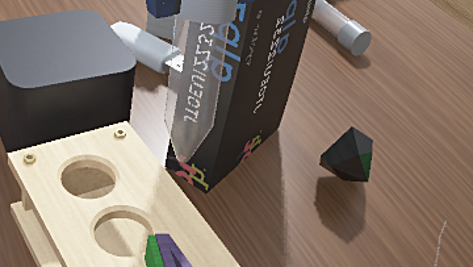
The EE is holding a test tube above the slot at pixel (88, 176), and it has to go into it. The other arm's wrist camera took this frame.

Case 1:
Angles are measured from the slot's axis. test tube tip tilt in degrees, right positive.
2

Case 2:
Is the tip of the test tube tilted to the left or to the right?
The tip is tilted to the right.

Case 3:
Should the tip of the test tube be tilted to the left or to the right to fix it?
The tip should be tilted to the left.

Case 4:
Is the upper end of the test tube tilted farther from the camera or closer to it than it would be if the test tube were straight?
farther

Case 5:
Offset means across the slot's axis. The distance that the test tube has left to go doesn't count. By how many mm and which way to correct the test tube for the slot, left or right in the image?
26.2 mm left

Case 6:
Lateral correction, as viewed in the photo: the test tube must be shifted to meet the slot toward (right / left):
Left

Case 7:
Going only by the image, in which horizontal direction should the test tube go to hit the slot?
Leftward

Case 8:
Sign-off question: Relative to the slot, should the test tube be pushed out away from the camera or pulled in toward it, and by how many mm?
Out away from the camera, 4.8 mm

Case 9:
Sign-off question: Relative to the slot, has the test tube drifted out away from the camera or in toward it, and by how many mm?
In toward the camera, 4.8 mm

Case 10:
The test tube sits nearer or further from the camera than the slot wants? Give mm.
Nearer, 4.8 mm.
